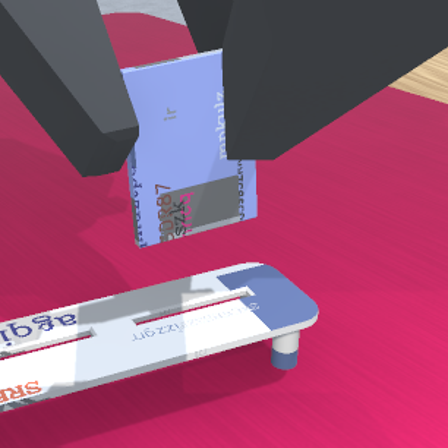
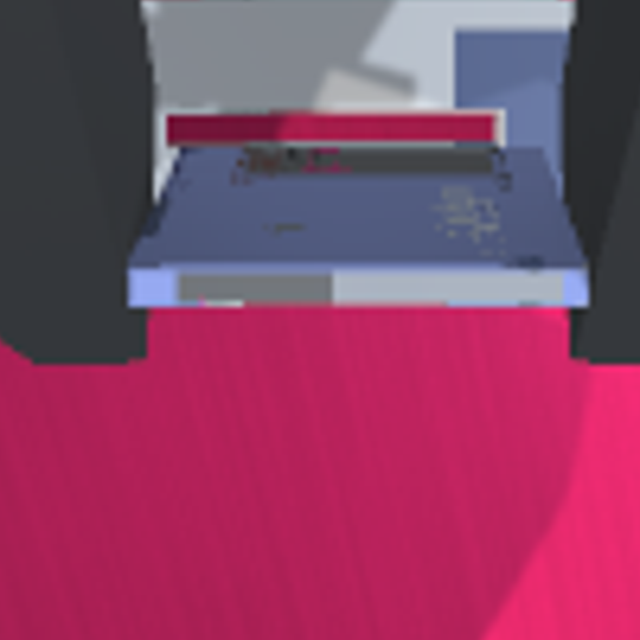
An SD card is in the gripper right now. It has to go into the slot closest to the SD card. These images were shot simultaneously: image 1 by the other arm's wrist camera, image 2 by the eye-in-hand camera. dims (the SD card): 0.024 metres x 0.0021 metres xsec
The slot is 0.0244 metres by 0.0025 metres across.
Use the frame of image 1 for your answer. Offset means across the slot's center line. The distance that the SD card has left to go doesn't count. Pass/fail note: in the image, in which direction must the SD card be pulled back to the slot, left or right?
Left
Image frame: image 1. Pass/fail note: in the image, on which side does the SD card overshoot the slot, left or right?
Right
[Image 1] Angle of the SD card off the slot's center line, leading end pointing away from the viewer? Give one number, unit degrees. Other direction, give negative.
-3
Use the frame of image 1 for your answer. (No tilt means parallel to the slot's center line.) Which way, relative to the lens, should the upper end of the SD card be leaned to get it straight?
Toward the lens
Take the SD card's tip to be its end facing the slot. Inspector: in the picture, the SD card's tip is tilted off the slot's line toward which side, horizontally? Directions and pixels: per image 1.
Right
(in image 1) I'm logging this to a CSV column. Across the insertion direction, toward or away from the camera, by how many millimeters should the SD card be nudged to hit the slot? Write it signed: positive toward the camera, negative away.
2.4
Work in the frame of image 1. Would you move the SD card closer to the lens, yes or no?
Yes
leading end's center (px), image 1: (197, 230)
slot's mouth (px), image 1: (192, 305)
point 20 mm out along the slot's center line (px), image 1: (193, 211)
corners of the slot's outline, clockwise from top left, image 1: (131, 317), (245, 288), (252, 294), (136, 323)
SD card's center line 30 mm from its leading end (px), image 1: (186, 69)
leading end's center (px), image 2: (361, 161)
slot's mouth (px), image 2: (332, 130)
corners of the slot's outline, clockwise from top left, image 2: (165, 117), (498, 114), (497, 146), (166, 149)
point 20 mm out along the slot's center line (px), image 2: (337, 211)
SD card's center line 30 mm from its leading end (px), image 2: (357, 276)
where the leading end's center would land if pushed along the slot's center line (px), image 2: (355, 105)
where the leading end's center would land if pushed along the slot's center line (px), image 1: (196, 298)
